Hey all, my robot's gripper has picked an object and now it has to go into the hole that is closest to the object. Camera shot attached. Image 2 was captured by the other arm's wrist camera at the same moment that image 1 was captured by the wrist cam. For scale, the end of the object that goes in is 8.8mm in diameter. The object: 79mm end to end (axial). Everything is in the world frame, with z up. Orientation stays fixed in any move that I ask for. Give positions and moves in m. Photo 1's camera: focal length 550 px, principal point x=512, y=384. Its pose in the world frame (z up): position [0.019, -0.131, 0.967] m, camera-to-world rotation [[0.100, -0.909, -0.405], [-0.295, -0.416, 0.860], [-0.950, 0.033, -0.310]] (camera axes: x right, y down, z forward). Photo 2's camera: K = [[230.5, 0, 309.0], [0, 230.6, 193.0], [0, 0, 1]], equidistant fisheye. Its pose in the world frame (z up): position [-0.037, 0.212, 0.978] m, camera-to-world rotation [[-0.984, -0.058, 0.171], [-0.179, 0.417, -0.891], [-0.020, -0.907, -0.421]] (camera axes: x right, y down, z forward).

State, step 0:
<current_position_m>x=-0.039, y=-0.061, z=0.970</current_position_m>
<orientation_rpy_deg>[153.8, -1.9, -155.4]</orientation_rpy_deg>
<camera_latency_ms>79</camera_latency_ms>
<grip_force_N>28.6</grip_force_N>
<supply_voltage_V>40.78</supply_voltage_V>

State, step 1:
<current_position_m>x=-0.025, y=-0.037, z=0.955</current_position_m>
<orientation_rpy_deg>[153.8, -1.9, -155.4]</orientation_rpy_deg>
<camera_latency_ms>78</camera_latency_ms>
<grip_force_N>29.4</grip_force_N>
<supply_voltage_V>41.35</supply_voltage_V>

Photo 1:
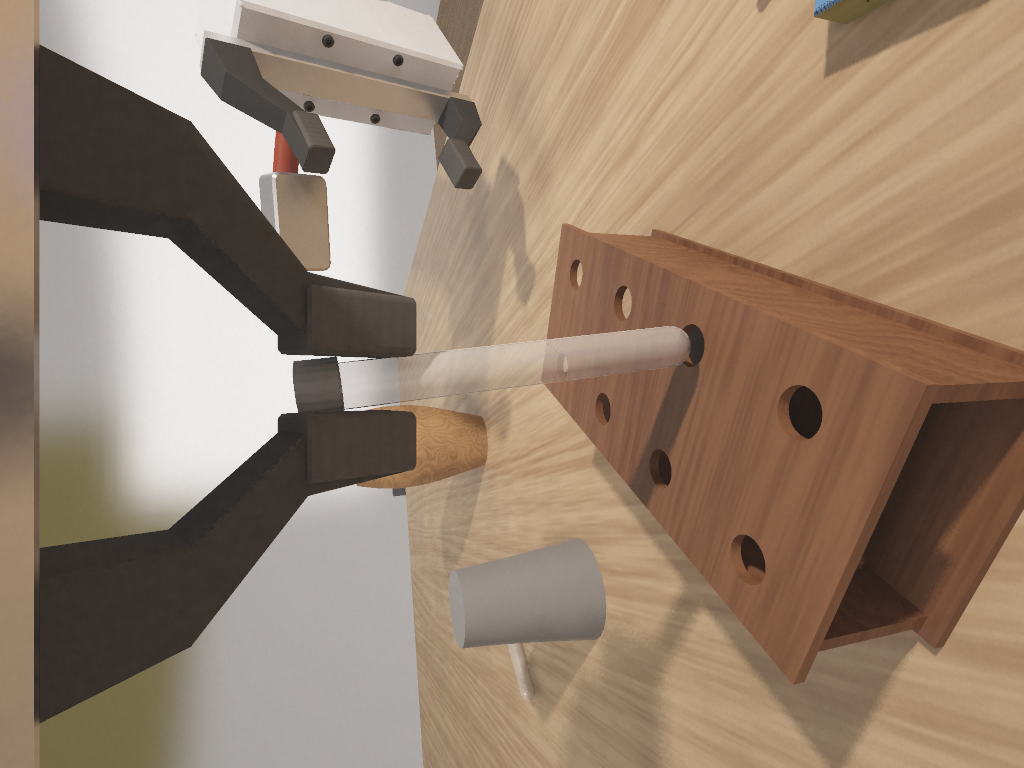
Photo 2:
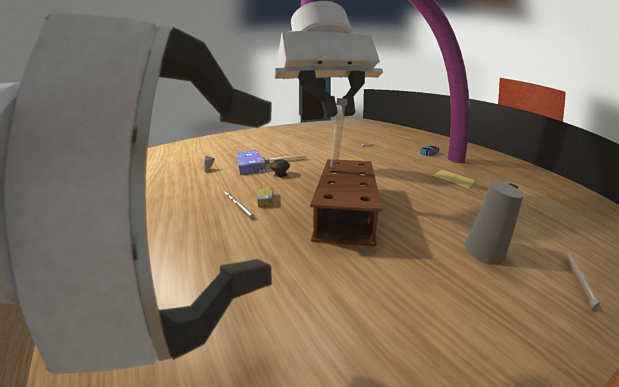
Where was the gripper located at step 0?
x=-0.039, y=-0.061, z=0.970
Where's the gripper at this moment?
x=-0.025, y=-0.037, z=0.955
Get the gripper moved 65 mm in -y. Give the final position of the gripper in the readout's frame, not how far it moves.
x=-0.025, y=-0.102, z=0.955
